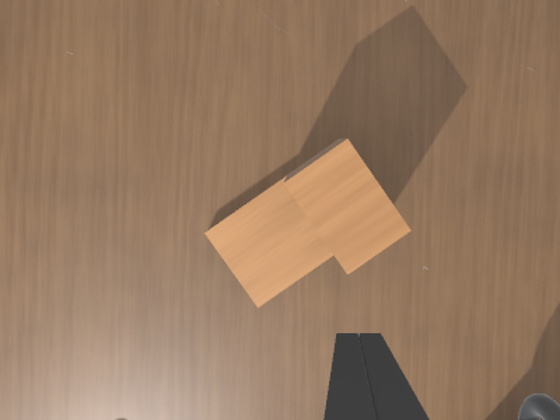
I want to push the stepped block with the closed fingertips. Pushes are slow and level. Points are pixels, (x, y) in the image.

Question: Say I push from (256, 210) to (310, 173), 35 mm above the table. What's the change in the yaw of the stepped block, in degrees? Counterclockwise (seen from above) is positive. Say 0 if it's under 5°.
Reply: -21
